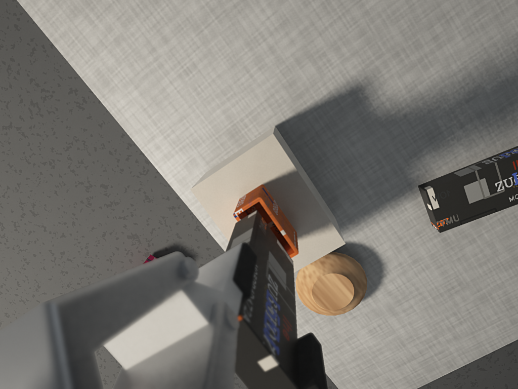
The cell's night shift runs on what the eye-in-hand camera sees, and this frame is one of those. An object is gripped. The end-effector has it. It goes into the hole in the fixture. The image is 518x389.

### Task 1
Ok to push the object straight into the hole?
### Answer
Yes. It's lined up and straight, so guide it straight in.
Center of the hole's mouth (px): (266, 233)
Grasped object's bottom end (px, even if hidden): (264, 242)
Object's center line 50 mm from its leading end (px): (258, 295)
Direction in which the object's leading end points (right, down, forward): [0.07, -0.29, 0.96]
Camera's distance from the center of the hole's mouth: 19.6 cm
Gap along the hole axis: 10.5 mm
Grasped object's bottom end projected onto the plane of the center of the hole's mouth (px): (265, 234)
